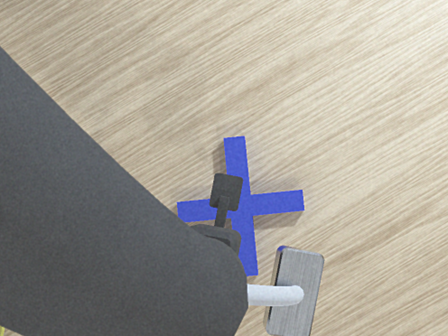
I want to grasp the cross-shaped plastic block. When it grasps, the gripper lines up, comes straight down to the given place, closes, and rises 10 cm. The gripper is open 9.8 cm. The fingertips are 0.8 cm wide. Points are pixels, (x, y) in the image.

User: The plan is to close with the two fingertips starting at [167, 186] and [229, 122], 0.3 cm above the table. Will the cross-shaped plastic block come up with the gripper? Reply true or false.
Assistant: false
